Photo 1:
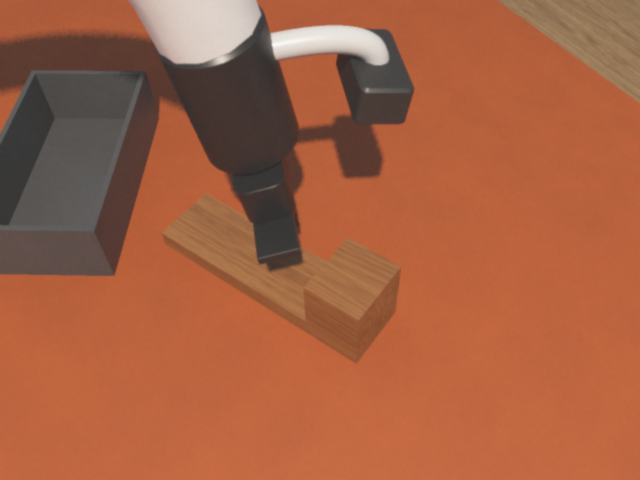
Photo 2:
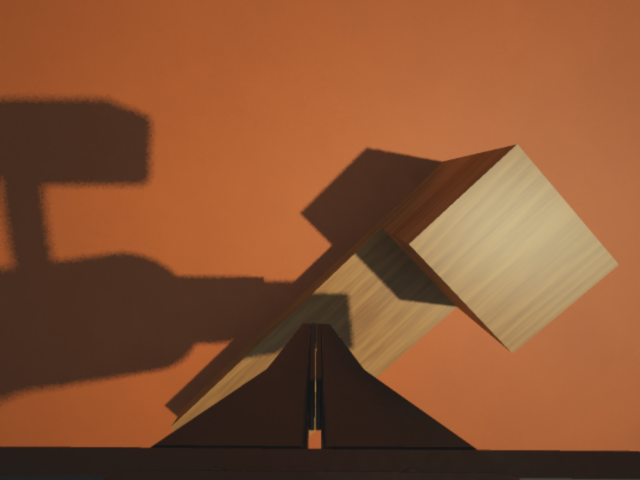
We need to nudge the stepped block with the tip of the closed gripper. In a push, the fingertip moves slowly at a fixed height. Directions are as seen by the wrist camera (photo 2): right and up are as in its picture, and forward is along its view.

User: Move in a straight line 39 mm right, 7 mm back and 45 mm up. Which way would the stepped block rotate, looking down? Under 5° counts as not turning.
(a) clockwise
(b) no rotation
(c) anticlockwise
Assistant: a
